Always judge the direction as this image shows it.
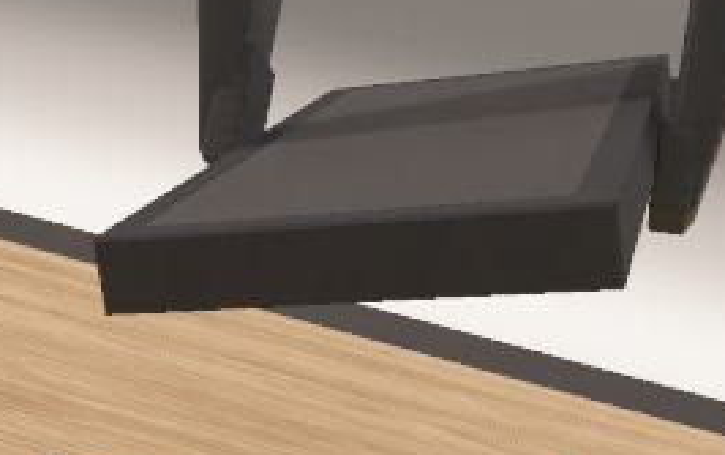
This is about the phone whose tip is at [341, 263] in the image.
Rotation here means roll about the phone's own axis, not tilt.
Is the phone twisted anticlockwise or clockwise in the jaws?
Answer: anticlockwise
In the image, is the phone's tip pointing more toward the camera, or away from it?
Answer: toward
